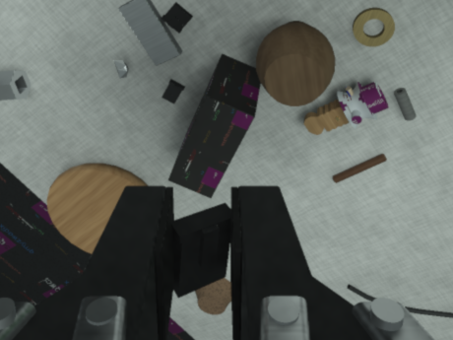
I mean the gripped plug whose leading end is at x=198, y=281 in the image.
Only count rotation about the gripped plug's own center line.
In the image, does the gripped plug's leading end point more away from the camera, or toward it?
away
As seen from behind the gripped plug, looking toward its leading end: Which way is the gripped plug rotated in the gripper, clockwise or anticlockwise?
anticlockwise
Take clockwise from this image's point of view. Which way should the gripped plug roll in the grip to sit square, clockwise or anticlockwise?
clockwise
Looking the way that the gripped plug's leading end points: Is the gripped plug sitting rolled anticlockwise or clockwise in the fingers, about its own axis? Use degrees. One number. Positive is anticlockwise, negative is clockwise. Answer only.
31
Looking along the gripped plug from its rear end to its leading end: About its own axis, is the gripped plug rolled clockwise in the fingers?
no
